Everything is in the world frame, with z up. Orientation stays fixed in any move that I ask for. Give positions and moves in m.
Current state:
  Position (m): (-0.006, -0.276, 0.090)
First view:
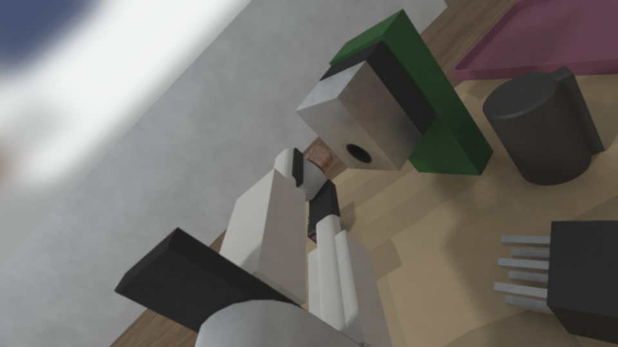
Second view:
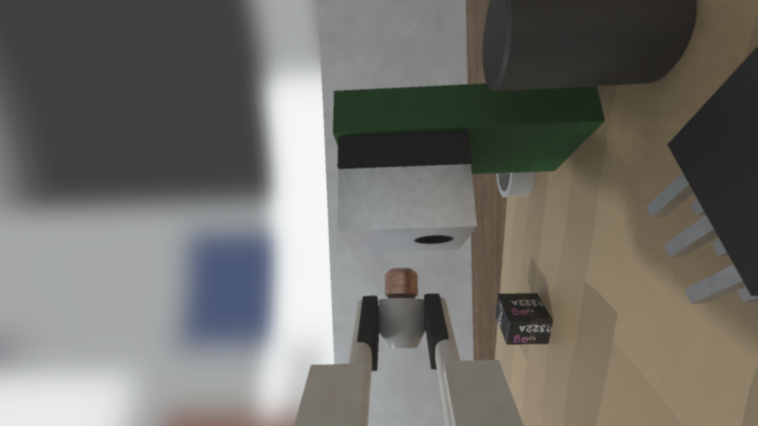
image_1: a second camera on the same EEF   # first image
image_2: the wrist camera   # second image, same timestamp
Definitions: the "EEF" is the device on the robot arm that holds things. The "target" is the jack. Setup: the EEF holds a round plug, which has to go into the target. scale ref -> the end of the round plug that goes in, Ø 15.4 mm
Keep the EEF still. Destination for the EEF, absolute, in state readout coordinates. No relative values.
(-0.006, -0.276, 0.090)
